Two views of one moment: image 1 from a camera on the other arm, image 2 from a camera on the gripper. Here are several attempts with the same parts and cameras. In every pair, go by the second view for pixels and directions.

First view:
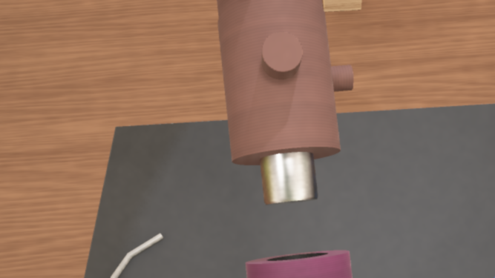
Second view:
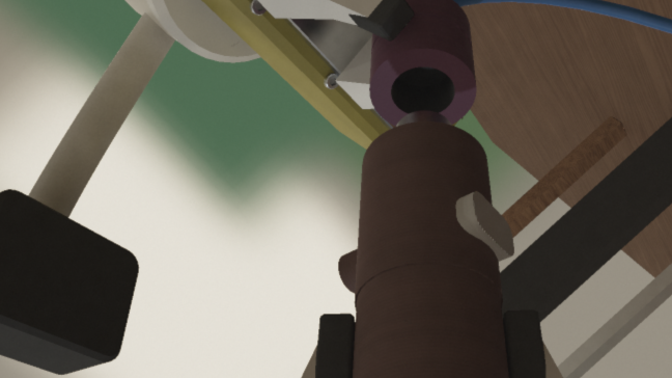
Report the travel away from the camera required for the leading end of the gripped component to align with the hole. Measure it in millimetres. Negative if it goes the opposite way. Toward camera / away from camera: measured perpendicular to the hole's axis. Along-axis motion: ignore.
0.0
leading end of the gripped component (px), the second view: [424, 131]

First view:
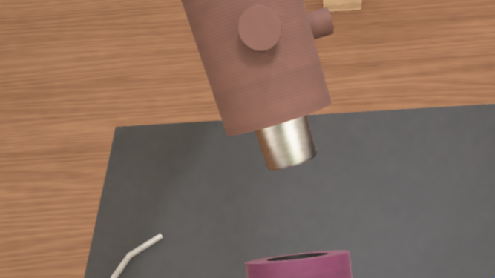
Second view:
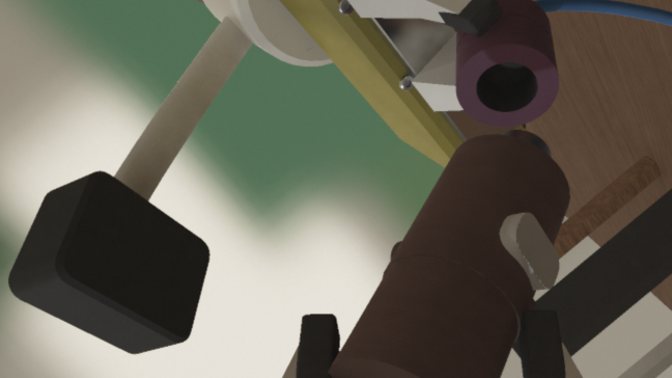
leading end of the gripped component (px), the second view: [523, 152]

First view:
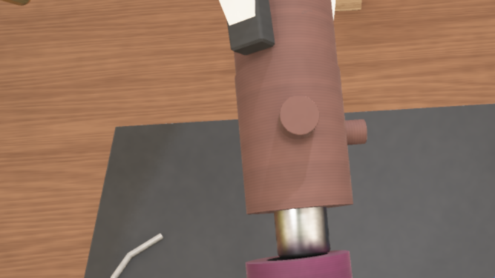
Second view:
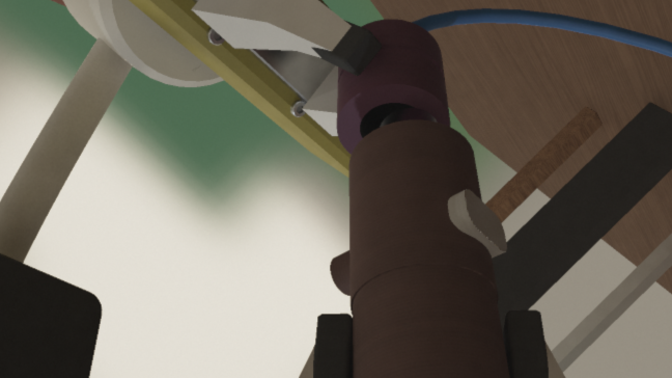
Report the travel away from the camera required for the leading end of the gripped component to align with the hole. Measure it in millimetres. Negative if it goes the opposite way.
-0.1
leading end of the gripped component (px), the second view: [408, 128]

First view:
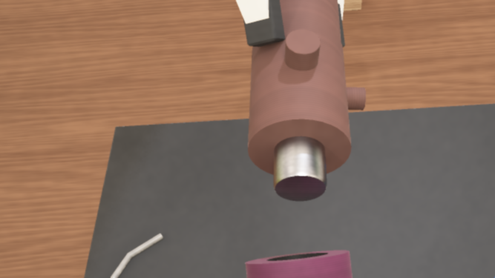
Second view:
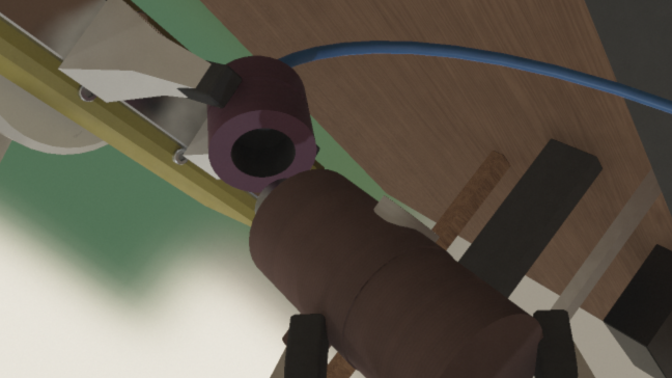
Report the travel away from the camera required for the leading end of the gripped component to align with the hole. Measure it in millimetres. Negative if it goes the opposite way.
-1.4
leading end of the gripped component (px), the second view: [280, 203]

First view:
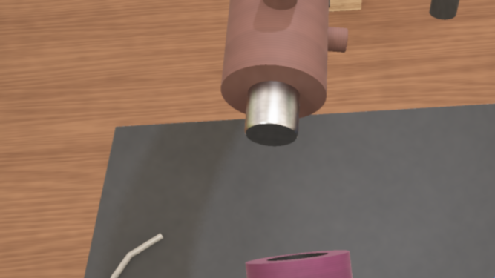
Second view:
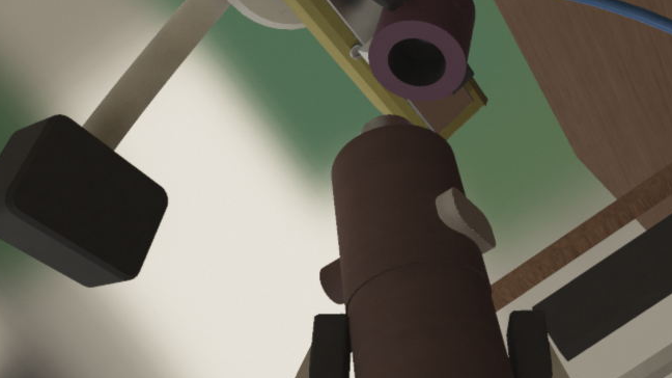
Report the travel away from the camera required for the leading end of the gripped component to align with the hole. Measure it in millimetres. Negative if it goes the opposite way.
2.1
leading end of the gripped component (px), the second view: [387, 136]

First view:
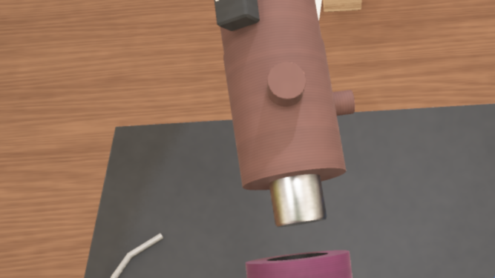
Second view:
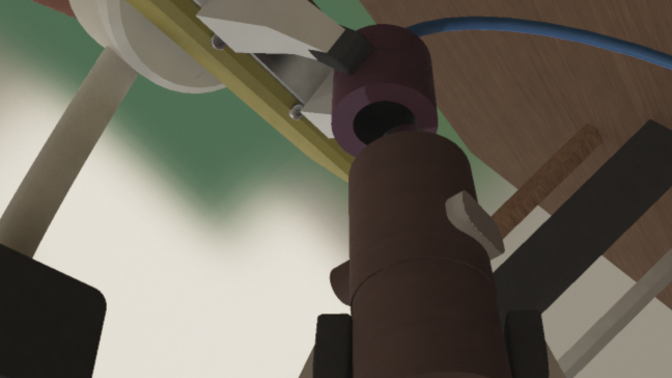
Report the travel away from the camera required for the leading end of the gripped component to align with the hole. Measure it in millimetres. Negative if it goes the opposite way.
0.5
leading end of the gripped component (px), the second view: [406, 146]
